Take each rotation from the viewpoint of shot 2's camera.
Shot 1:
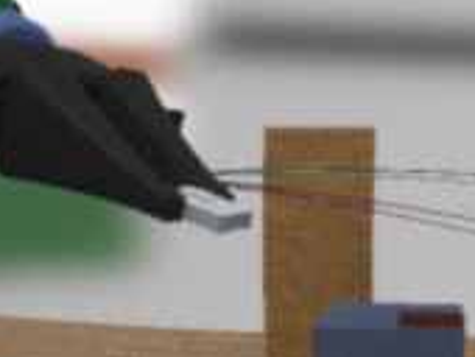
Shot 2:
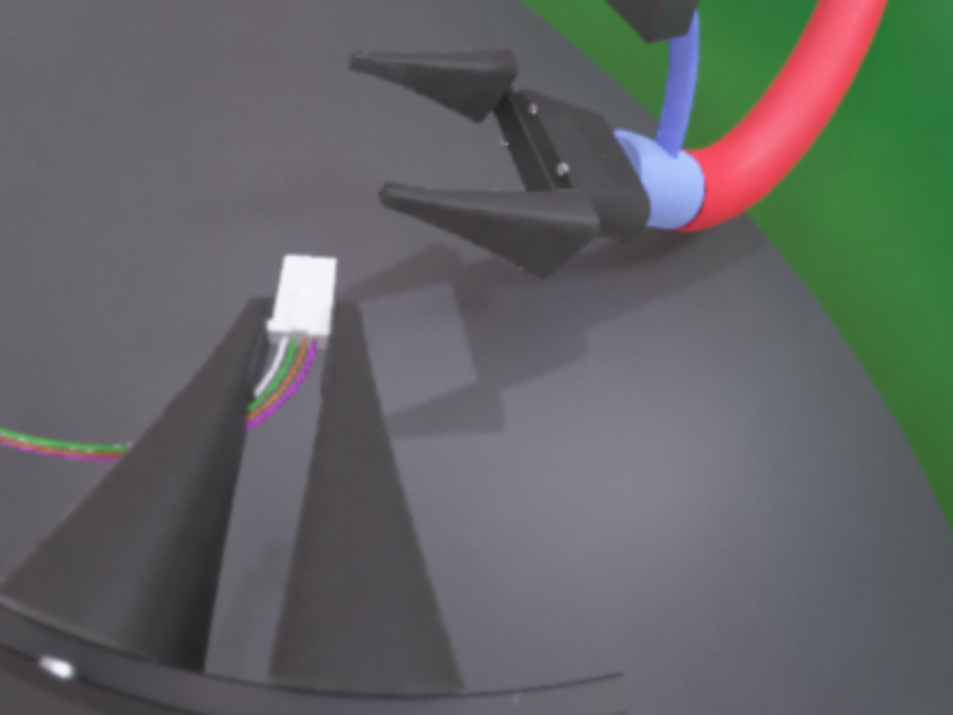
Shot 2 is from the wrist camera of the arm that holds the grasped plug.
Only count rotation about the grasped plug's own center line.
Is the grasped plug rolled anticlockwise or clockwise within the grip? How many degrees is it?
Clockwise, 6°
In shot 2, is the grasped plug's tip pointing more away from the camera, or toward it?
Away
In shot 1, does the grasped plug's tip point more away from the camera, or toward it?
Toward
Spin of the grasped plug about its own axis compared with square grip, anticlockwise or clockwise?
Clockwise
